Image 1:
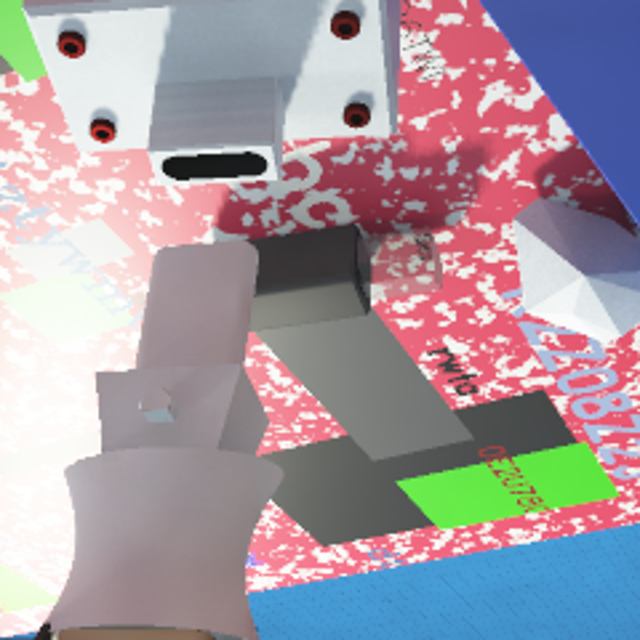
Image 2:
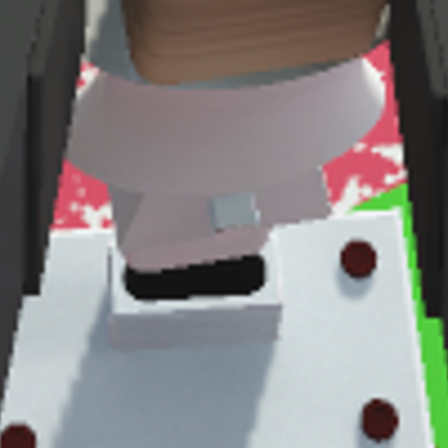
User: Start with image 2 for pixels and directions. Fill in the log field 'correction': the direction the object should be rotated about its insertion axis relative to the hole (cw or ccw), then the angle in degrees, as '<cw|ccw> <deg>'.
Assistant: cw 6
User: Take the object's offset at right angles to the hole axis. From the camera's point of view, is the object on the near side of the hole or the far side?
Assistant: The near side.
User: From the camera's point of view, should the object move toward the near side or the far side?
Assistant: Toward the far side.
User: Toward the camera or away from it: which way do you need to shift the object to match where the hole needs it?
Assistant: Away
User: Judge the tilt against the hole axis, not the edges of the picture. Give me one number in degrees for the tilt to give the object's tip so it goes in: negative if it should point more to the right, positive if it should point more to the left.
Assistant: -3°
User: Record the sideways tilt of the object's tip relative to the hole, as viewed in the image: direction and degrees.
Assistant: Left, 3°
